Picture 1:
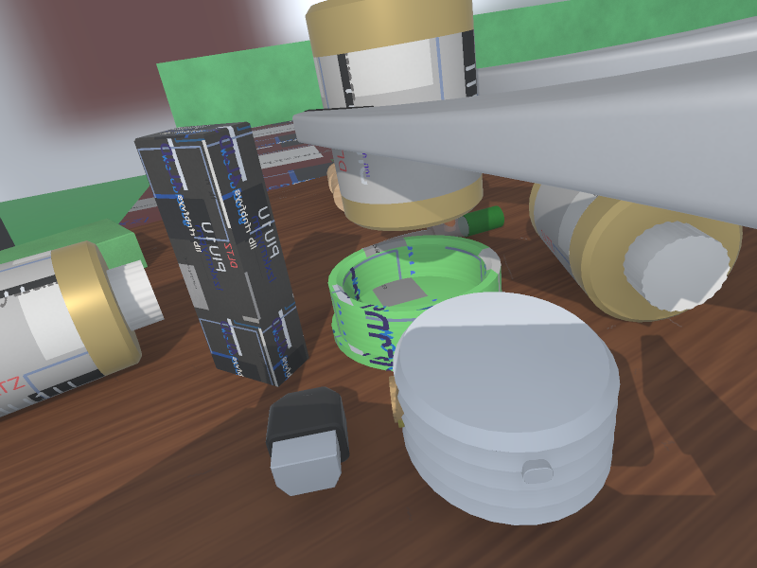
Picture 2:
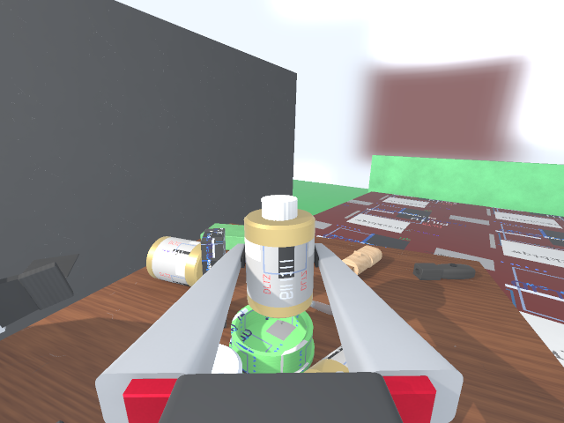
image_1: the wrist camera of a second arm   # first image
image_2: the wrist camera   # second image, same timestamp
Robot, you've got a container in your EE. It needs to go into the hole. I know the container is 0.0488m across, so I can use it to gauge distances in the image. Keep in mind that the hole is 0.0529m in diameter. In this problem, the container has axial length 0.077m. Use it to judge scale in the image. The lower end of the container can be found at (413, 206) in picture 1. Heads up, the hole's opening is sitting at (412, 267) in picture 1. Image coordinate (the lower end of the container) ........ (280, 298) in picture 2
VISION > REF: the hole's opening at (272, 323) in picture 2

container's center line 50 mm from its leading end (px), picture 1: (393, 51)
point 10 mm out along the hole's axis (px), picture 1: (409, 242)
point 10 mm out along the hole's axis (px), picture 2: (272, 312)
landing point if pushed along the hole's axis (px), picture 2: (279, 323)
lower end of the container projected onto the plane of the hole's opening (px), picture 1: (419, 261)
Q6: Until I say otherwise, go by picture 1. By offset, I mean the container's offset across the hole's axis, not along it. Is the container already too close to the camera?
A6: No
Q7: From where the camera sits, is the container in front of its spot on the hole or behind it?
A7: behind
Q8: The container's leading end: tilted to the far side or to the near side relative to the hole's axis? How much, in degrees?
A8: far side, 1 deg
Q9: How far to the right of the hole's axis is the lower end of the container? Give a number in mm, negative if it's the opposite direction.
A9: 3
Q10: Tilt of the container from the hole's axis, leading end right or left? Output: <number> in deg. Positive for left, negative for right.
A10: -1
